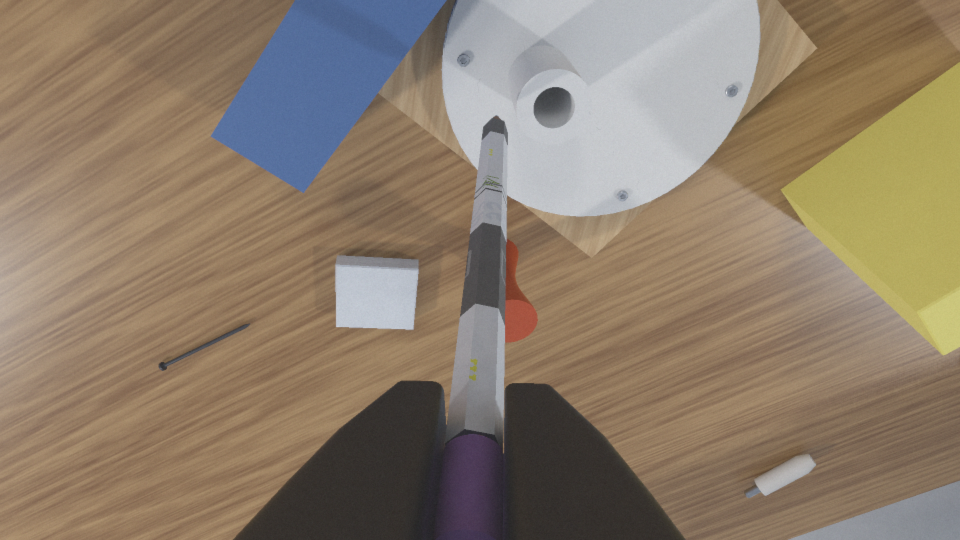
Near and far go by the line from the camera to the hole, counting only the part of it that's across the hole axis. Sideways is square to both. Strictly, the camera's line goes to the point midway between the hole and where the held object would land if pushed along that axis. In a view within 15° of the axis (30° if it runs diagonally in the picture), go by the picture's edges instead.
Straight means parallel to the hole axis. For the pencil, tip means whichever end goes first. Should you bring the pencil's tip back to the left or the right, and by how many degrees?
The left, 5°

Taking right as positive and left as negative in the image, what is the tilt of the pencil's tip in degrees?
5°

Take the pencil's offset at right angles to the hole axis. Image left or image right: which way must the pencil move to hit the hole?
Image right
